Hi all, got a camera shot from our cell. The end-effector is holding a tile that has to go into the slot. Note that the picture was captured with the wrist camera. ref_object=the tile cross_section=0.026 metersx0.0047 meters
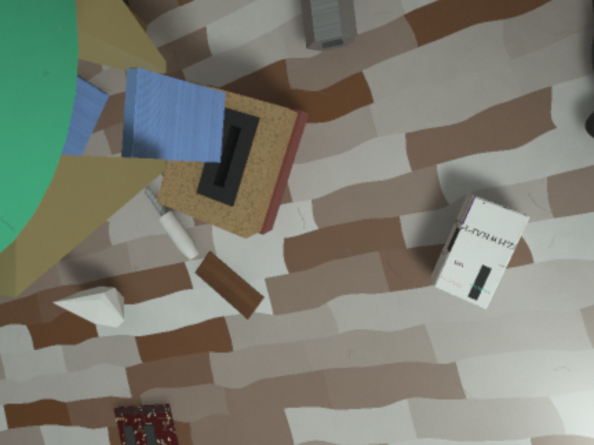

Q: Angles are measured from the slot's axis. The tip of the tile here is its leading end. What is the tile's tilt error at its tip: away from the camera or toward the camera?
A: The tip is off by 11° toward the camera.
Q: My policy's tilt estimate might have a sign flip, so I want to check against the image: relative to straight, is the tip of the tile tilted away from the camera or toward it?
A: The tip is tilted toward the camera.
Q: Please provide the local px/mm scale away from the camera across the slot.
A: 2.2
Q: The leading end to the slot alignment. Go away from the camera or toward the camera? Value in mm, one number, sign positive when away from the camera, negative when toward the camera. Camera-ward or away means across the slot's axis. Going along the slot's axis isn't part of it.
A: 2.9
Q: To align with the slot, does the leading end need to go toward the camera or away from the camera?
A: Away
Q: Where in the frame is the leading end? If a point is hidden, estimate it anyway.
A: [218, 127]
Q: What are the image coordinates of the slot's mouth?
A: [226, 156]
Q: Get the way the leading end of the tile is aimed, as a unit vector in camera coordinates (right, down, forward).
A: [0.55, 0.02, 0.84]
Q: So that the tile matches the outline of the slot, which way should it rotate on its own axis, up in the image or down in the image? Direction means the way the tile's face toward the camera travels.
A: Down
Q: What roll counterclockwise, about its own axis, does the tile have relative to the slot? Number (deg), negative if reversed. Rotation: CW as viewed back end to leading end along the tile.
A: 13
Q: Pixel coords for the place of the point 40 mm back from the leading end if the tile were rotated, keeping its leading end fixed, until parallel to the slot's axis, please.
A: [164, 118]
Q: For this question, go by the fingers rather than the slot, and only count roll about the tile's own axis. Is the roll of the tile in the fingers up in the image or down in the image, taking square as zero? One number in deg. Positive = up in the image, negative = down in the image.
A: -5
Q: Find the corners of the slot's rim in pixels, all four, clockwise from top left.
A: [230, 124], [240, 128], [223, 187], [212, 184]
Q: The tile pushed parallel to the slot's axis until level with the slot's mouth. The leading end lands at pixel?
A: [235, 130]
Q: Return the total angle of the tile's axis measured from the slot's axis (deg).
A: 11°
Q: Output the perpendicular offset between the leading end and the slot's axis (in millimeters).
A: 11.5 mm
